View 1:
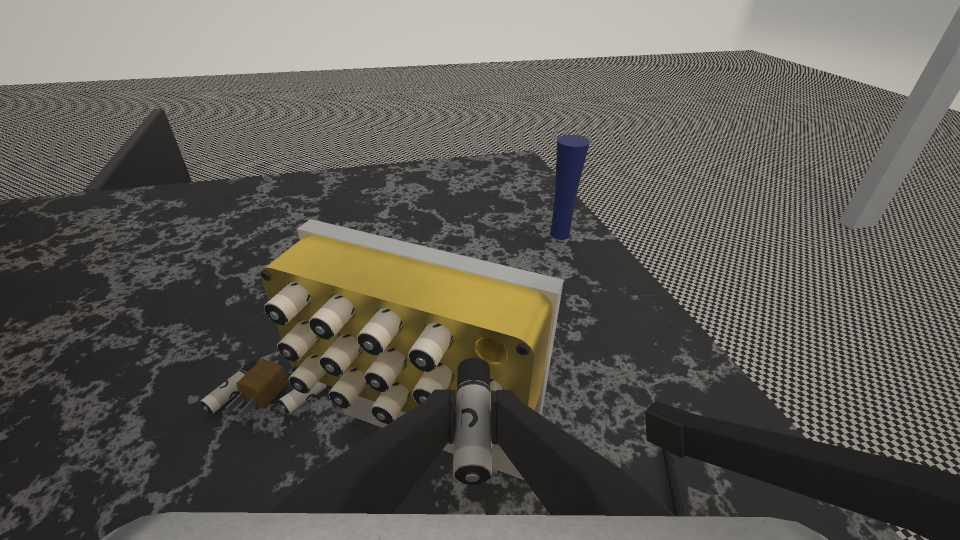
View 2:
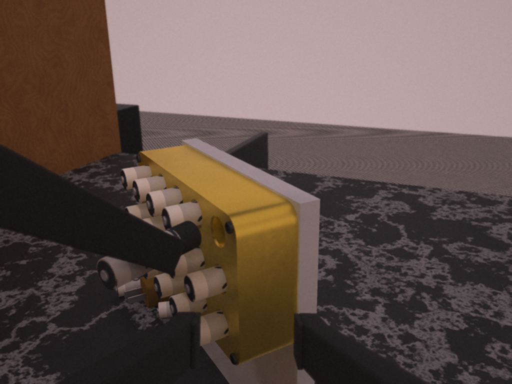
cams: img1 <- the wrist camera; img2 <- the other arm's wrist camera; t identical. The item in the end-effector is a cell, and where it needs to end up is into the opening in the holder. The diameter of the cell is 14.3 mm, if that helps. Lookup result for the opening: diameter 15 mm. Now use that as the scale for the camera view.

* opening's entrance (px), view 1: [491, 351]
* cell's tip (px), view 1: [473, 367]
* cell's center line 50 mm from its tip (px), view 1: [472, 475]
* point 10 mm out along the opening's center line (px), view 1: [483, 366]
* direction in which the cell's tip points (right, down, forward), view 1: [0.00, -0.61, 0.79]
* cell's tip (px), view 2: [191, 234]
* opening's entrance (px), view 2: [217, 231]
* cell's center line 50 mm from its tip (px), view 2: [106, 274]
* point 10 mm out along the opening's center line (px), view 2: [199, 236]
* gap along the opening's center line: 12.4 mm
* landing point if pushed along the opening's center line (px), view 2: [214, 228]
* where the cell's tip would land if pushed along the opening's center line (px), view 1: [483, 348]
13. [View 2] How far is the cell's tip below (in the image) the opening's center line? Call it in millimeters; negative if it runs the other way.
-1.8
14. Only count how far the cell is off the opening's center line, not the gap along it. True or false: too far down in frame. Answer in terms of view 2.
False
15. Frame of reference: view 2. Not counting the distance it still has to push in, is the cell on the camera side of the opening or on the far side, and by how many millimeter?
On the far side, 3.2 mm.
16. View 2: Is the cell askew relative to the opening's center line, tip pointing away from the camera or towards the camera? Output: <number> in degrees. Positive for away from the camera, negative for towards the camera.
19
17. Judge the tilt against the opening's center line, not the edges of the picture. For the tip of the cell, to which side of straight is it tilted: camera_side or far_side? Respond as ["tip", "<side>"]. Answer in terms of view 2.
["tip", "far_side"]
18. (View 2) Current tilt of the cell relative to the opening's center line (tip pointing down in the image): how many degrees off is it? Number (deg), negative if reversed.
-10
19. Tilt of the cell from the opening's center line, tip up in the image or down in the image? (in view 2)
up
